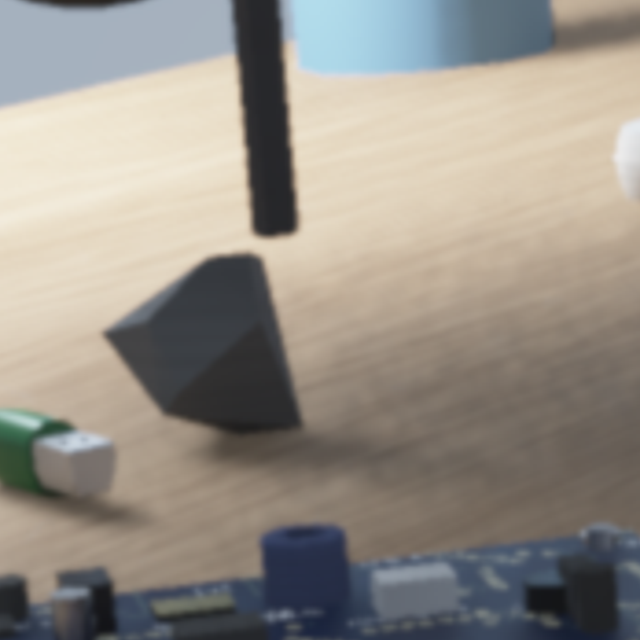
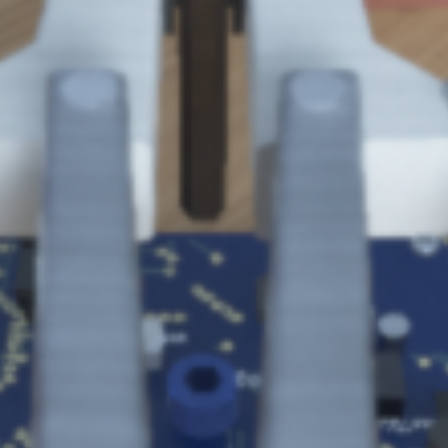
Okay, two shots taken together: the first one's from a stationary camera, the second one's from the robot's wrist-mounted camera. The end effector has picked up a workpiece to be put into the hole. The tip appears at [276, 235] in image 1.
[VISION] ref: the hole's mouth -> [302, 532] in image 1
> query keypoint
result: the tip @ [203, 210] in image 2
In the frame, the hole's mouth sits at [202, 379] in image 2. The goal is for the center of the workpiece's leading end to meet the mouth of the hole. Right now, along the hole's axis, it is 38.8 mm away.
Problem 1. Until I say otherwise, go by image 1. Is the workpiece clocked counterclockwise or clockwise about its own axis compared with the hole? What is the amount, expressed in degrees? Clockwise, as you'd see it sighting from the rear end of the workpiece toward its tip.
Unclear from this view: somewhere between 11° clockwise and 20° counterclockwise. A closer look or another angle would help.

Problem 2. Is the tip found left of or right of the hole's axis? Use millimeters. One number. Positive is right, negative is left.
0.0
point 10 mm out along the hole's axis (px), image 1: [295, 456]
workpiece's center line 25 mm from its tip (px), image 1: [259, 40]
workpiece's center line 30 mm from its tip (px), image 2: [203, 38]
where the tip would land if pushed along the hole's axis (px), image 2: [203, 379]
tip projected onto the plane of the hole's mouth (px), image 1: [302, 532]
